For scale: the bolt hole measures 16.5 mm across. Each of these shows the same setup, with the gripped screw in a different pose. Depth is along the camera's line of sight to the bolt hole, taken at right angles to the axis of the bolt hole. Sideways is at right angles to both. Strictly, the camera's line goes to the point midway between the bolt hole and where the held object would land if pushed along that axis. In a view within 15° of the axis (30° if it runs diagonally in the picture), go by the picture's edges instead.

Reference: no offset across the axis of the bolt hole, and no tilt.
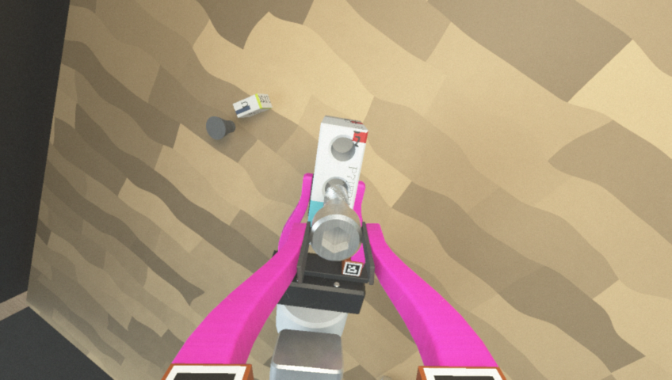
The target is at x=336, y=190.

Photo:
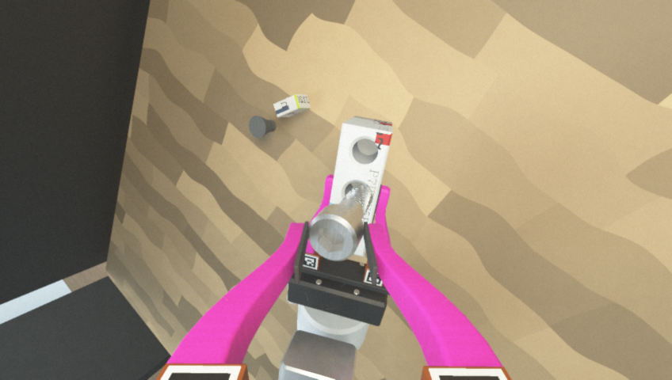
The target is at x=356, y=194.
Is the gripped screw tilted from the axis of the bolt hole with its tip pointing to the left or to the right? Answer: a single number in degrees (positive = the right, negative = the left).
8

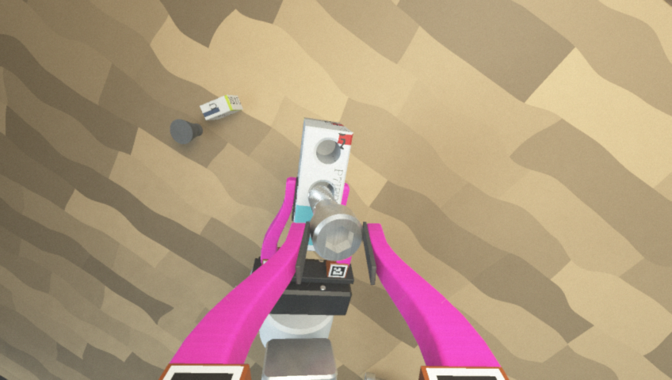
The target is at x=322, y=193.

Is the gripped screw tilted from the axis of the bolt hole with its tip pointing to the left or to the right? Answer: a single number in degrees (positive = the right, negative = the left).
-5

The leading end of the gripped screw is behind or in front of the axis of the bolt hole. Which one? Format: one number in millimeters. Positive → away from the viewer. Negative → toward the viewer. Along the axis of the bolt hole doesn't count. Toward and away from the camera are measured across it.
-1.4

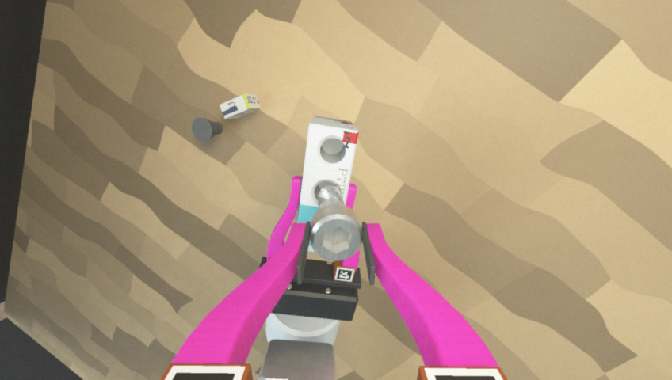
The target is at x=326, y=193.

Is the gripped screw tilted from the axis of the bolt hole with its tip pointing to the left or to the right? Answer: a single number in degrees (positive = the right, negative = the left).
-3

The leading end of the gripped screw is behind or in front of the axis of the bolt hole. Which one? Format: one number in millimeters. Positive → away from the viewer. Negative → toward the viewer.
1.0

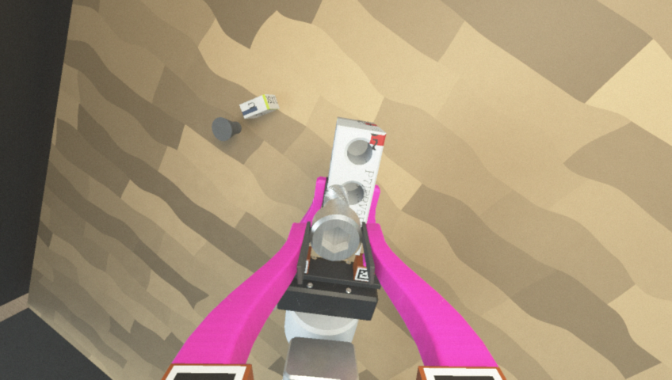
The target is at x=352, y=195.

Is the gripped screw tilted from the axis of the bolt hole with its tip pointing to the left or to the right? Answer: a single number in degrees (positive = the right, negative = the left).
0

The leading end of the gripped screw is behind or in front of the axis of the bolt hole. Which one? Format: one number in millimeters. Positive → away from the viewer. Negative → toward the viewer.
-1.4

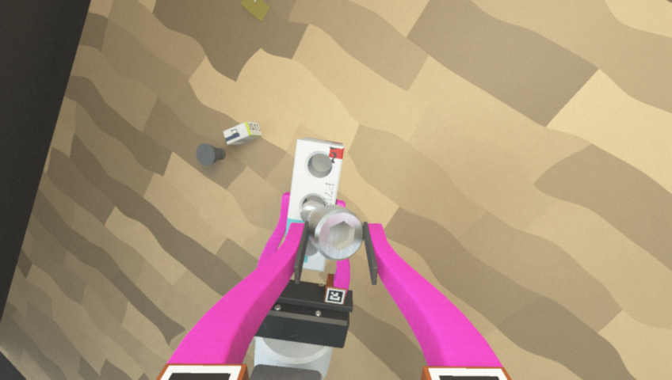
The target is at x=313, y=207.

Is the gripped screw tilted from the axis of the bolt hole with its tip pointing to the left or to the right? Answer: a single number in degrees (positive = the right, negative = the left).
-17

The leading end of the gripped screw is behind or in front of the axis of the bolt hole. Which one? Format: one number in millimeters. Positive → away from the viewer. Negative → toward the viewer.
1.8

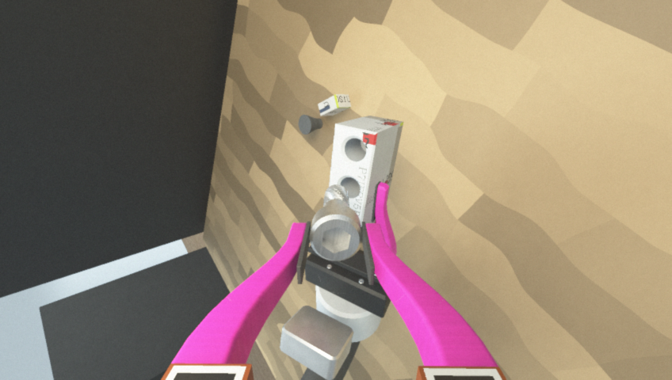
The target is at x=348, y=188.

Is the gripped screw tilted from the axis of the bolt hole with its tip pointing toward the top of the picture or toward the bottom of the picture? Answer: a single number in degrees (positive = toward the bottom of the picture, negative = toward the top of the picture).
-17

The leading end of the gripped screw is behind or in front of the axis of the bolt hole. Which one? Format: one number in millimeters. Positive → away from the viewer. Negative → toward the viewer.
-1.2

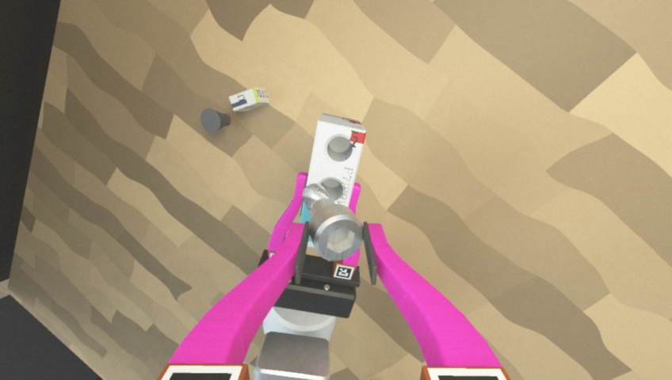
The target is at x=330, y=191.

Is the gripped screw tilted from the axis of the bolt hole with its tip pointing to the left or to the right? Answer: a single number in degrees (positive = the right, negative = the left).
-17

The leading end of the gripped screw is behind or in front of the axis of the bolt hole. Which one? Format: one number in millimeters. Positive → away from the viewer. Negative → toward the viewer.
1.7
